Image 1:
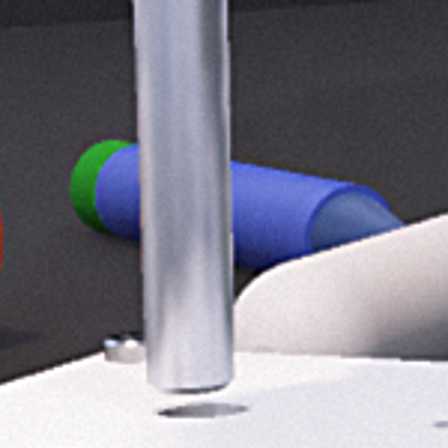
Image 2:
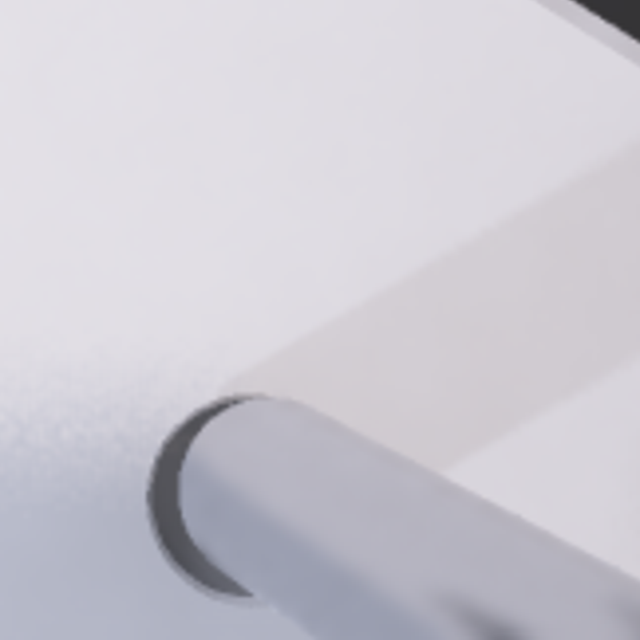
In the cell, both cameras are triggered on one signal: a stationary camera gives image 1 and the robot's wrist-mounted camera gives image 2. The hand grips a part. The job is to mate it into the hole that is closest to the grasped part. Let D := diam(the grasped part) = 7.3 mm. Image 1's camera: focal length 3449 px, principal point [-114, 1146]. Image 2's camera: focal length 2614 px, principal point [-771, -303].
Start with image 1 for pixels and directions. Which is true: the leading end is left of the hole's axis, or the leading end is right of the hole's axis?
Left

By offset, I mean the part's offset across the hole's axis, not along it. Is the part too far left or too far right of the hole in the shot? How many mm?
Left, 0.9 mm

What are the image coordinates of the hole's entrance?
[202, 408]

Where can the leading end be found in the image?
[191, 389]

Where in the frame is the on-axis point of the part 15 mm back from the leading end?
[185, 201]

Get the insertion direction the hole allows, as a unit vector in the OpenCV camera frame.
[0.07, 0.92, 0.38]

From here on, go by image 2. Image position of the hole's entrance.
[252, 500]

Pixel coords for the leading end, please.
[265, 487]

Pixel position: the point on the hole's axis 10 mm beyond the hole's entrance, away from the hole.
[364, 571]

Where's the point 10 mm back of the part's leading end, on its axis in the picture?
[382, 560]

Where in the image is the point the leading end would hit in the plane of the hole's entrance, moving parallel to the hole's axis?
[248, 477]

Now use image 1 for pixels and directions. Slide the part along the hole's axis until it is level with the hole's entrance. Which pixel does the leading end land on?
[191, 409]

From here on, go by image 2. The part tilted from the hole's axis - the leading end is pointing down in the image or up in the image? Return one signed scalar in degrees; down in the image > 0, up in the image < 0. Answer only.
0
